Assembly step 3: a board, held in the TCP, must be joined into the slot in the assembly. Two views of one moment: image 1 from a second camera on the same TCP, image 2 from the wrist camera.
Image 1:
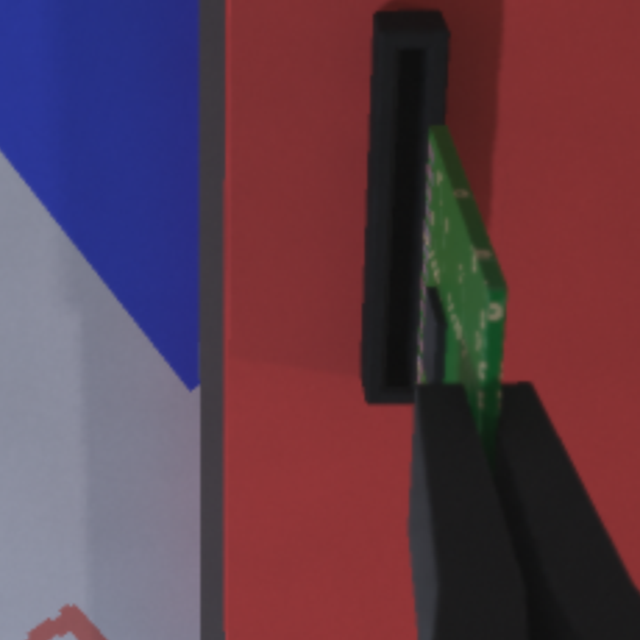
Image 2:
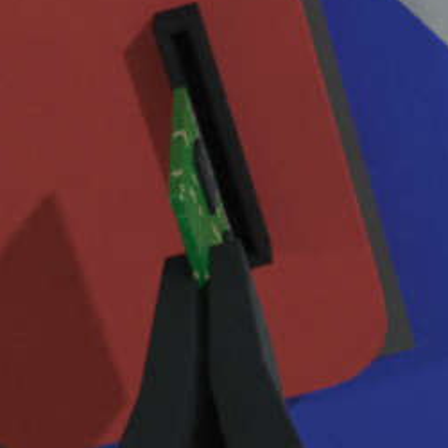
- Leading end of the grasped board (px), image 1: (428, 307)
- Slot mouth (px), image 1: (406, 226)
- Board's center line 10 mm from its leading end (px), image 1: (441, 353)
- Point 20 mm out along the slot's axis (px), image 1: (429, 307)
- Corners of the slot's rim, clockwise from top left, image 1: (400, 51), (428, 50), (411, 389), (385, 389)
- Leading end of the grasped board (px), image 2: (217, 208)
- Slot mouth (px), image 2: (214, 149)
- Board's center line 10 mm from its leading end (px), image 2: (218, 238)
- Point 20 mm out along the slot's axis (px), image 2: (214, 202)
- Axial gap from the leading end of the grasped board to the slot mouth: 21 mm
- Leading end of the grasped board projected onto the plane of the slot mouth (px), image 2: (216, 151)
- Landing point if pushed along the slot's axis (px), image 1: (403, 222)

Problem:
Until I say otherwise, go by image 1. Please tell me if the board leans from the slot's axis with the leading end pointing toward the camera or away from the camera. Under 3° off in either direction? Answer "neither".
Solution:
neither

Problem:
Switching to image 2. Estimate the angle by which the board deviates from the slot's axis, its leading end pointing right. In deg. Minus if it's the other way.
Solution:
0.0
